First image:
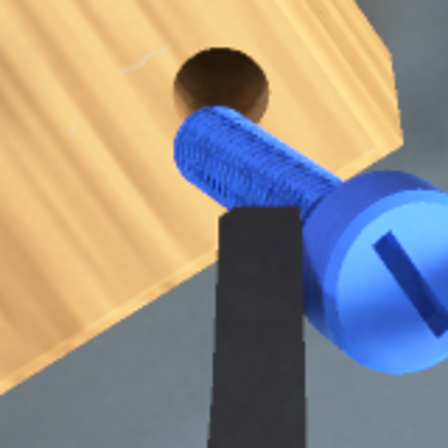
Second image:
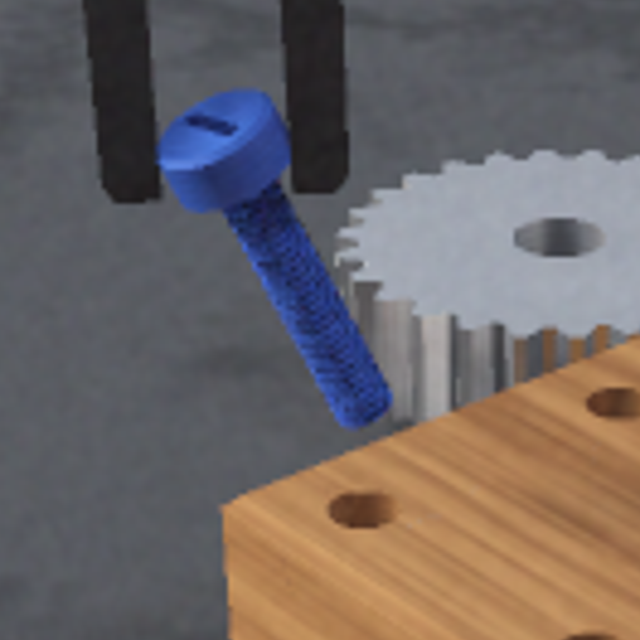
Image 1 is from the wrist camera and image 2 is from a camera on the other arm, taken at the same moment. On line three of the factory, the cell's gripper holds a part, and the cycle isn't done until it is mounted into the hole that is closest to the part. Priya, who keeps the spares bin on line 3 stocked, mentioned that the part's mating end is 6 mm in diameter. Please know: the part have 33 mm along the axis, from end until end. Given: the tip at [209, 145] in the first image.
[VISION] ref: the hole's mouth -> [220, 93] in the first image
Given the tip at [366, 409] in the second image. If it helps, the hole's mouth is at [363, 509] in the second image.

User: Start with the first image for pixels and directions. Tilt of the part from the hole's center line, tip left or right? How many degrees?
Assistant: left, 23°

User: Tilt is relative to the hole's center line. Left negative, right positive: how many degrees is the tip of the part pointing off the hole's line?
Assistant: -23°

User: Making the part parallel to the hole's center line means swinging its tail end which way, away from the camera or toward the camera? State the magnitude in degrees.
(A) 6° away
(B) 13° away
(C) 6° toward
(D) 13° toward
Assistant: A

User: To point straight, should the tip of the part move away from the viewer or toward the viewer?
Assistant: toward
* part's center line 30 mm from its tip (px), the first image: [393, 271]
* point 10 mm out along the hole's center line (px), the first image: [219, 141]
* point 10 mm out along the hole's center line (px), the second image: [360, 418]
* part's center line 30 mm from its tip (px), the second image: [225, 150]
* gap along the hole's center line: 11.0 mm
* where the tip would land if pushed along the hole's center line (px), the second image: [370, 509]
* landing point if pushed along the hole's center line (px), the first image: [212, 91]
